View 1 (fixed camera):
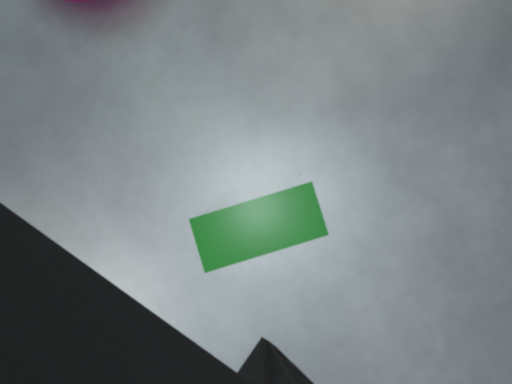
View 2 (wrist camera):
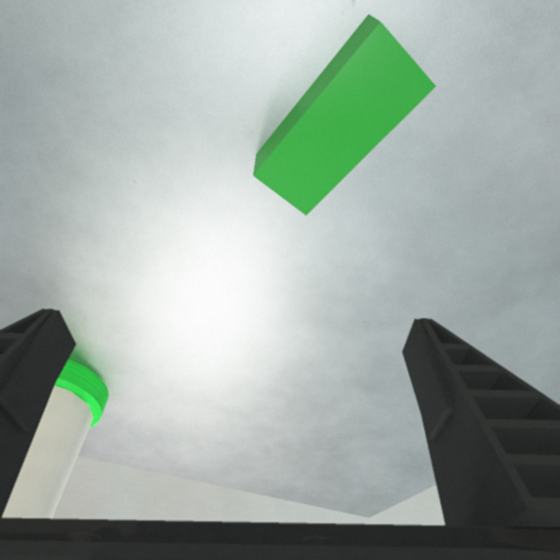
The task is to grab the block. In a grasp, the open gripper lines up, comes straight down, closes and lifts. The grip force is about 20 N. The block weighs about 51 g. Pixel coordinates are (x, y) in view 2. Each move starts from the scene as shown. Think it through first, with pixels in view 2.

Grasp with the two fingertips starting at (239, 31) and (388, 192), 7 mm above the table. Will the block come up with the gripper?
Way in: clear.
The fingers overlap it by 18 mm from their tips.
Width at the pads: 32 mm
Once gripped, the pads press on it head-on.
Weight: about 51 g
Center of mass: (334, 124), 3 mm horizontally from the middle of where it's gripped
The pads can hold that.
Answer: Yes

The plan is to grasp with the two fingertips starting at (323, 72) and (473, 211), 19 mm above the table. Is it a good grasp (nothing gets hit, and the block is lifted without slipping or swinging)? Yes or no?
Way in: clear.
The fingers overlap it by 5 mm from their tips.
Width at the pads: 36 mm
Once gripped, the pads press on it about 10° from head-on.
Weight: about 51 g
Center of mass: (334, 124), 13 mm horizontally from the middle of where it's gripped
The pads can hold that.
Answer: Yes

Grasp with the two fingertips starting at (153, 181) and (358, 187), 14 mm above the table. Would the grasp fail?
Way in: clear.
The fingers overlap it by 11 mm from their tips.
They meet a corner or a slope.
That's too steep for friction to hold.
Answer: Yes.

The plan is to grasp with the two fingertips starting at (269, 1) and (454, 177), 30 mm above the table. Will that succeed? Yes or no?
Way in: clear.
Between the pads: nothing. They close 6 mm short of it.
Answer: No

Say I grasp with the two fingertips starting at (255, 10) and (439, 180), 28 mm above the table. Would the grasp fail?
Way in: clear.
Between the pads: nothing. They close 3 mm short of it.
Answer: Yes.
